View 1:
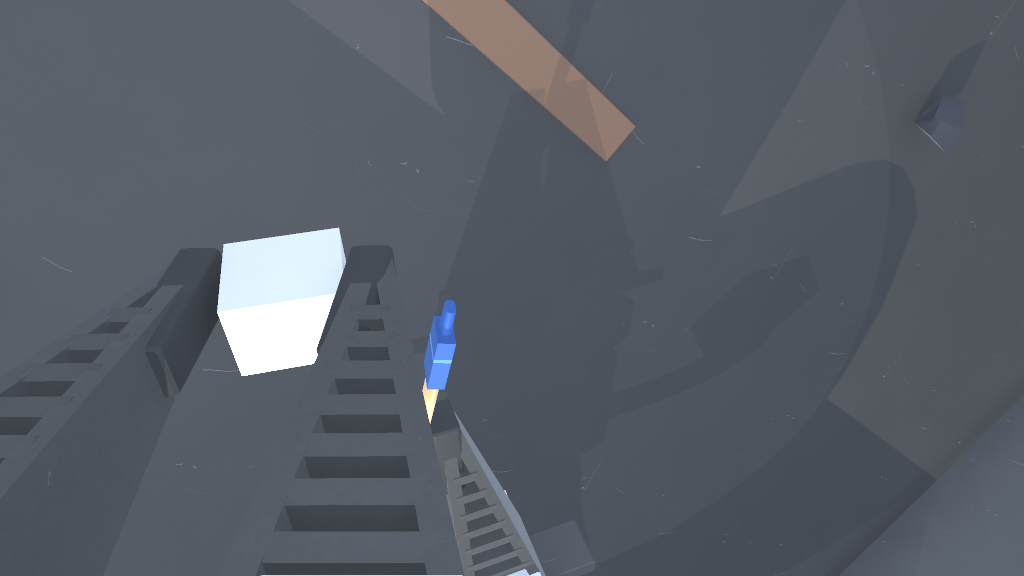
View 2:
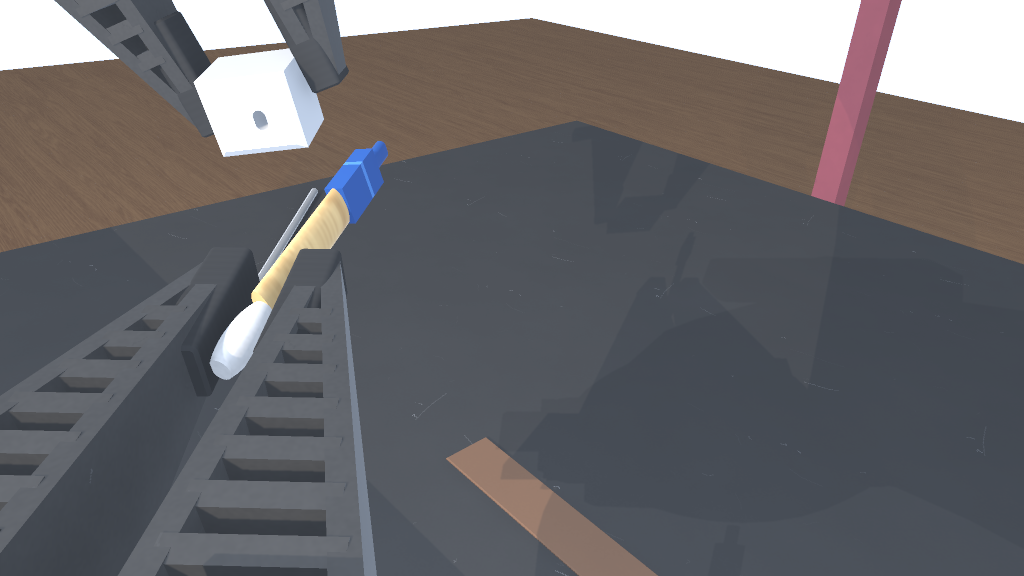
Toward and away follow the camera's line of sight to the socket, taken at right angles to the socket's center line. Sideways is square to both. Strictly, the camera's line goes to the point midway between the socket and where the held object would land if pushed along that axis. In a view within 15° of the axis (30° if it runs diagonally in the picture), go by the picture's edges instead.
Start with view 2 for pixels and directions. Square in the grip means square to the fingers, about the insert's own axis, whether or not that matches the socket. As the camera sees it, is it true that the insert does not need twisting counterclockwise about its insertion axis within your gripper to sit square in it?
Yes
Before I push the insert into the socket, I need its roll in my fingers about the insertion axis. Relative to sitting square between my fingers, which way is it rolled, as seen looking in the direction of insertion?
Counterclockwise
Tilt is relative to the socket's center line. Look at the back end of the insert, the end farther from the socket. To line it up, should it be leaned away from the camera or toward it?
Toward it
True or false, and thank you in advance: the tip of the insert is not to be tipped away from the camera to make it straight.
False
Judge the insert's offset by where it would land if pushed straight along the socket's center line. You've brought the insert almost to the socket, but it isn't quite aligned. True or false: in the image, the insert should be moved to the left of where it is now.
True
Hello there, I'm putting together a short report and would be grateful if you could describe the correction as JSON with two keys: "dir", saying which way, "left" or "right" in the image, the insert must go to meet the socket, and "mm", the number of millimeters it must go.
{"dir": "left", "mm": 22.8}
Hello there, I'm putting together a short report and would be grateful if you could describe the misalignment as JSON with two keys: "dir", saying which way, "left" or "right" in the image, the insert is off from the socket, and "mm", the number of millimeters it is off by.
{"dir": "right", "mm": 22.8}
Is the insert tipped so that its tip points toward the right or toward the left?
Its tip points toward the right.
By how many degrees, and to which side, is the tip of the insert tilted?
8° to the right
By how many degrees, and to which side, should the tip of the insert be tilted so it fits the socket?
8° to the left
